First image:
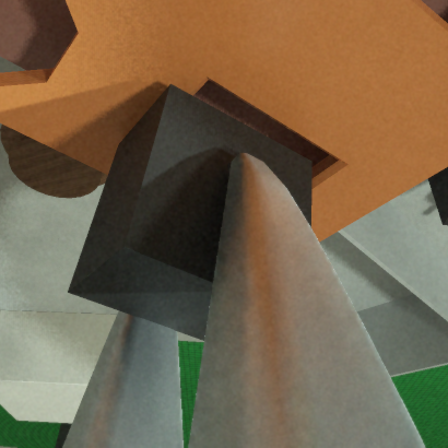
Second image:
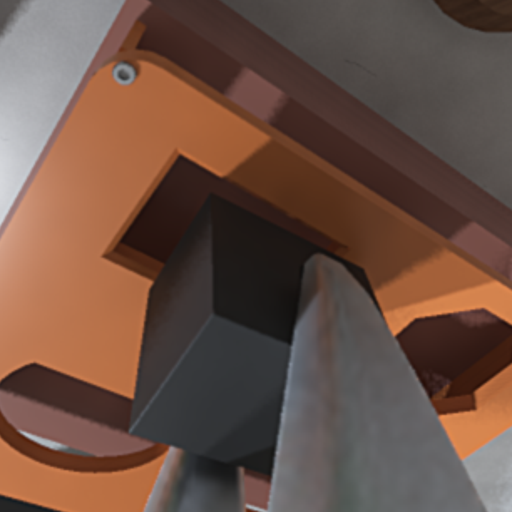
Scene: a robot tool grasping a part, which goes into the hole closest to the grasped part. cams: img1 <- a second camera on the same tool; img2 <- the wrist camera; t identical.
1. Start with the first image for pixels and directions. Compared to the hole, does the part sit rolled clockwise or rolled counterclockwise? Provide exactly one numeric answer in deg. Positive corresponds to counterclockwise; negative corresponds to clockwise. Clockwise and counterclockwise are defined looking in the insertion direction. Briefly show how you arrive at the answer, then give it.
Across its leading end, its midline runs from (142,116) to (276,184)
Matched to the hole, that would run from (144,114) to (274,186)
So it's rolled about 3° counterclockwise
So: 3
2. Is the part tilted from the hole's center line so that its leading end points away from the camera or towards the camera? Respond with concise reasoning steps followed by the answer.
If it were straight, the part would be seen about 47° from end-on
It's seen about 52° from end-on
Its rear end leans 52 - 47 = 5° away from the camera, so its leading end points towards the camera
So: Towards
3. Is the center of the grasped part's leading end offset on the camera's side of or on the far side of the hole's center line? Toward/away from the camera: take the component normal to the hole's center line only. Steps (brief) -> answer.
The first image: leading end at (213,152), hole at (240,158)
The second image: leading end at (258,278), hole at (227,252)
Let g be the gap along the axis, d the offset away from the first image's camera, and s the offset to the right in the first image
s ≈ -8.5 mm
In the first image it looks -1.6 mm out along the axis: 0.74 g + 0.68 d + 0.02 s = -1.6
In the second image it looks 6.8 mm out along the axis: 0.62 g - 0.78 d + 0.05 s = 6.8
Solving: g = 3.8 mm, d = -6.2 mm
So: Camera's side
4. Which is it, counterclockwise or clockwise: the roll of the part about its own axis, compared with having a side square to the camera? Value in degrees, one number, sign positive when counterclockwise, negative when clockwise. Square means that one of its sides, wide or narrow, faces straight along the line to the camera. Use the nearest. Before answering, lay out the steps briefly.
Across its leading end, its midline runs from (142,116) to (276,184)
Square to the camera, that would run from (134,138) to (292,166)
So it's rolled about 27° clockwise
So: -27
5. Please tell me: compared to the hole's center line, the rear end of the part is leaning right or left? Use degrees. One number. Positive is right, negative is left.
-4
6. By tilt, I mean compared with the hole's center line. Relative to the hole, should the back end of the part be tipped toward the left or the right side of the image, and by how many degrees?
Toward the right side, 4 degrees
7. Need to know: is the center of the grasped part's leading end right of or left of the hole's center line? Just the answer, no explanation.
Left
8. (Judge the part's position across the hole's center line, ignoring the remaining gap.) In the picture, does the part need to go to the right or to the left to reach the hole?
It needs to go to the right.
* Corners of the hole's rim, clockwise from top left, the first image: (207,84), (339,164), (264,216), (141,152)
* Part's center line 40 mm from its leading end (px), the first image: (191,274)
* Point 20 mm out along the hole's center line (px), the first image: (237,209)
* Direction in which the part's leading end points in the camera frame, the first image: [0.13, -0.74, 0.66]
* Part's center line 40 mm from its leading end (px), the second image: (273,385)
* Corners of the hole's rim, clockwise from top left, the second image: (179,157), (341,250), (265,328), (110,255)
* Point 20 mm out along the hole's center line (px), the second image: (224,302)
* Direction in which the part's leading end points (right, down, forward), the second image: [-0.13, -0.50, 0.86]
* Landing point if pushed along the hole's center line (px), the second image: (258,269)
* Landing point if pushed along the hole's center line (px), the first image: (214,143)
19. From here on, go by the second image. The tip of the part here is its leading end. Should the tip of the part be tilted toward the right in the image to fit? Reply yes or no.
yes
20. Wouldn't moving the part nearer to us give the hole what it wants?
Yes
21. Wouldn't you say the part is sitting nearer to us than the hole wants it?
No
